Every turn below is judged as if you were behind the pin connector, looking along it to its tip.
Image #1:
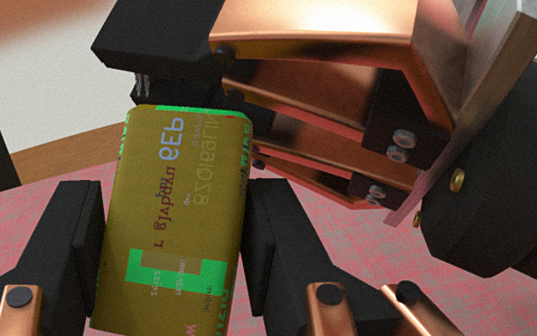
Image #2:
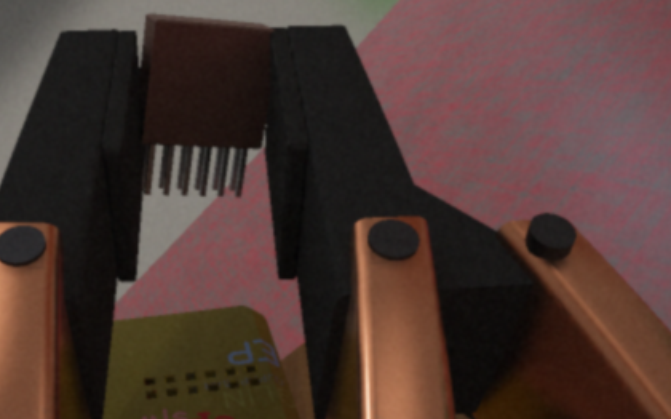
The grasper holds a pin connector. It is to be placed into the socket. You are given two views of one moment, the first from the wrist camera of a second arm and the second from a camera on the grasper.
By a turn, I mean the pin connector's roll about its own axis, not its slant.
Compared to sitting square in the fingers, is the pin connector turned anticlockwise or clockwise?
anticlockwise

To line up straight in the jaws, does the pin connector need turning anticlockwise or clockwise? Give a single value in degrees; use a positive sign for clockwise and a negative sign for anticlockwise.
+16
